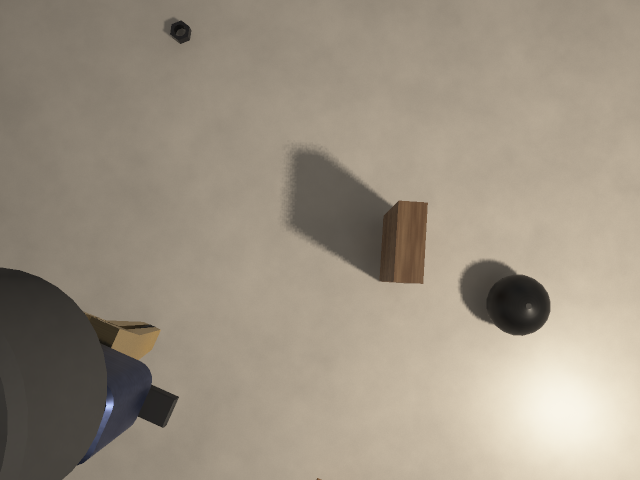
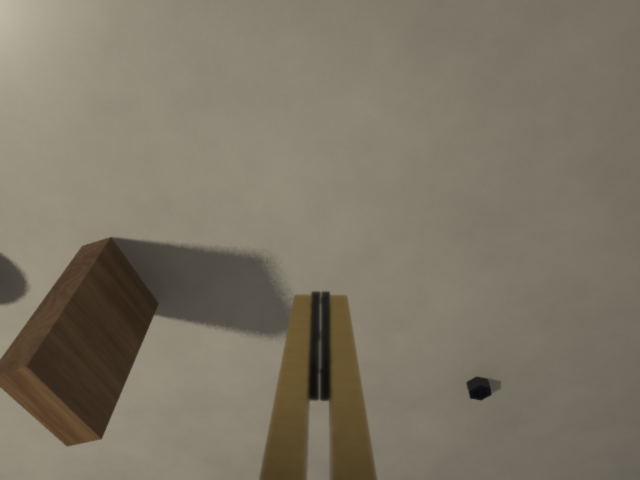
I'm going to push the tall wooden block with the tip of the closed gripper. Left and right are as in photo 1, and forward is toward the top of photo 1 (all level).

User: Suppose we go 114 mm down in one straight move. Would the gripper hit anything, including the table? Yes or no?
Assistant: No
